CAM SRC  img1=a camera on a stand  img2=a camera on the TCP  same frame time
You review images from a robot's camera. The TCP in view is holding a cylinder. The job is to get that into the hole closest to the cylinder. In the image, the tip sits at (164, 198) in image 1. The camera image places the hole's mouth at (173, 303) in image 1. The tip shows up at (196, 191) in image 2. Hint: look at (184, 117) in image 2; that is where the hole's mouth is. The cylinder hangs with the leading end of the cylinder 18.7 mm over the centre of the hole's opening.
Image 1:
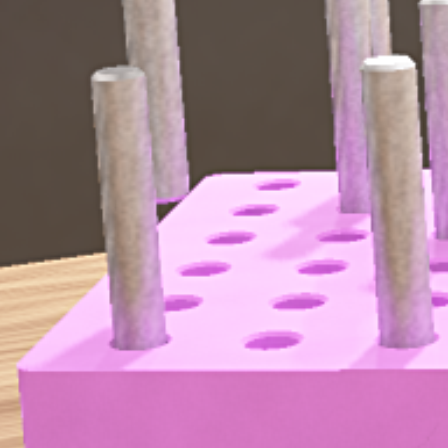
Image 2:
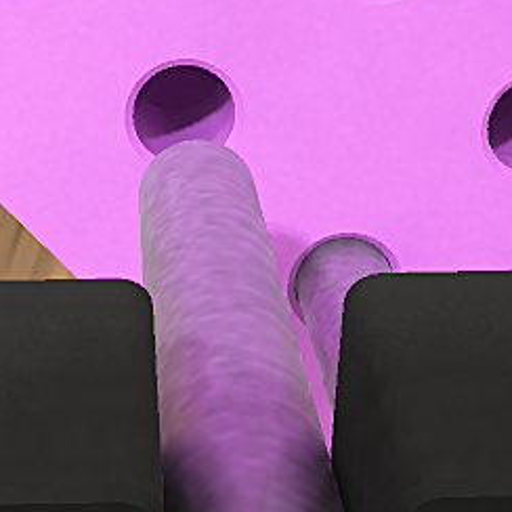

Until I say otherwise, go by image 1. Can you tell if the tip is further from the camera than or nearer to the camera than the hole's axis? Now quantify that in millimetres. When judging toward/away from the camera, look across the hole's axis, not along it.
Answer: 0.0 mm
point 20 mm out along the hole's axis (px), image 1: (164, 190)
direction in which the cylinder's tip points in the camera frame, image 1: [0.08, 0.99, 0.11]
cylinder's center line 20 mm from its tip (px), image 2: (213, 301)
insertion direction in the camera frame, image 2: [0.02, -0.41, 0.91]
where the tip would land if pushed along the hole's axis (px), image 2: (184, 117)
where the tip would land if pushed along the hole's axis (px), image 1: (173, 303)
